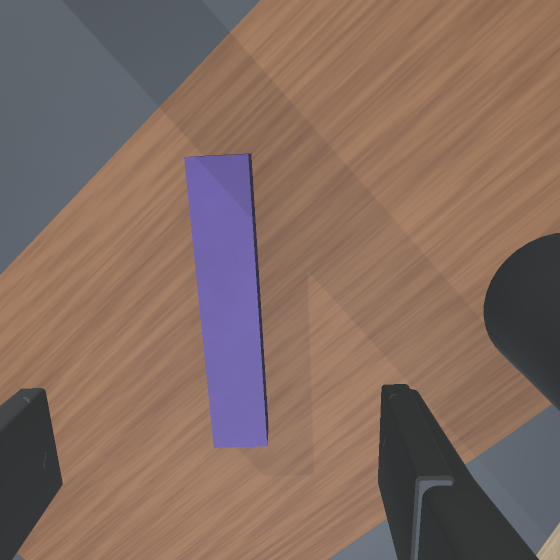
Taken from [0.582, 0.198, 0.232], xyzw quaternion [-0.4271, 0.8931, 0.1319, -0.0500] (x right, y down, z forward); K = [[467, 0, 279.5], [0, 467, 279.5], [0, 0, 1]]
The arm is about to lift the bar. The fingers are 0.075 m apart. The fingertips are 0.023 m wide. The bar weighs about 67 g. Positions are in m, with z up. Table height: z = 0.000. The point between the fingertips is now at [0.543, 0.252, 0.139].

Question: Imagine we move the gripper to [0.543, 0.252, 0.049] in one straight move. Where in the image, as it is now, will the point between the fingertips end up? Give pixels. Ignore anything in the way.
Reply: [249, 306]

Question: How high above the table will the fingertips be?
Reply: 0.049 m

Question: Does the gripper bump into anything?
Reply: No.

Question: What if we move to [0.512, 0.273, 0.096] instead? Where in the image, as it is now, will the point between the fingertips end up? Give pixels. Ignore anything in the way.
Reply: [248, 454]
